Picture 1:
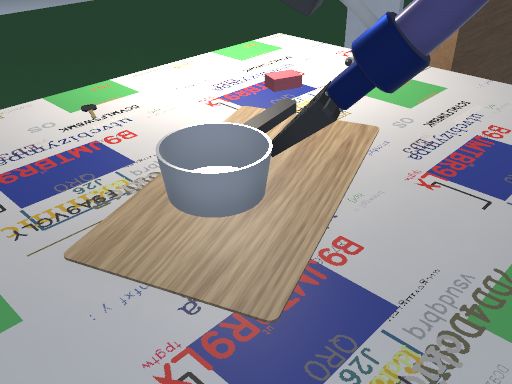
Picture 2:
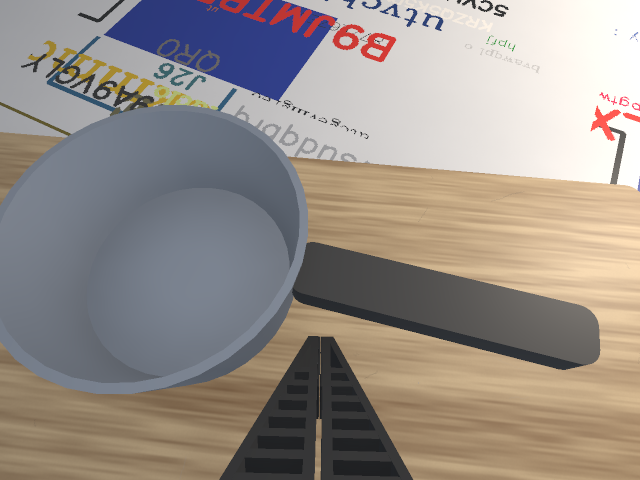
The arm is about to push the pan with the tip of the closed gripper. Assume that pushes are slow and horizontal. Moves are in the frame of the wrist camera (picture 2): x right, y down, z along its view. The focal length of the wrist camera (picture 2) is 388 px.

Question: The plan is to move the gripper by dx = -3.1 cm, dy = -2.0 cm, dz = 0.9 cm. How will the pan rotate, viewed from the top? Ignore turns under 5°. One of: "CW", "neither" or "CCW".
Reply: neither

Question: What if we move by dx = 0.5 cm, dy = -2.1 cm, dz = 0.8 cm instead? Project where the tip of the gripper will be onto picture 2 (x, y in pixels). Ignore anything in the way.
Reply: (331, 298)

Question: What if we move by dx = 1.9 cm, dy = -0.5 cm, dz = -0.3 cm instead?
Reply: (365, 342)

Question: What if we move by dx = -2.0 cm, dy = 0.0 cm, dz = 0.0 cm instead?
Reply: (273, 351)

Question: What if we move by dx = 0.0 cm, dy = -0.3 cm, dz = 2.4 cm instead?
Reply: (320, 330)
